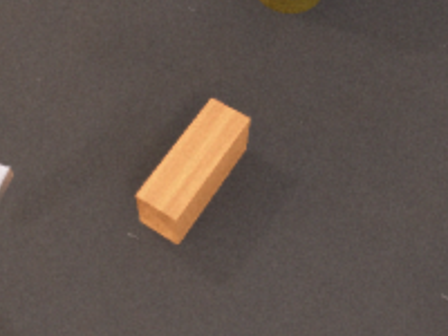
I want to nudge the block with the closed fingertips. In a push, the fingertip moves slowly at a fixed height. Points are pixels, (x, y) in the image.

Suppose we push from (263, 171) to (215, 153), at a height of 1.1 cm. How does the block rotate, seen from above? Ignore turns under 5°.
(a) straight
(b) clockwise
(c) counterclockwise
c
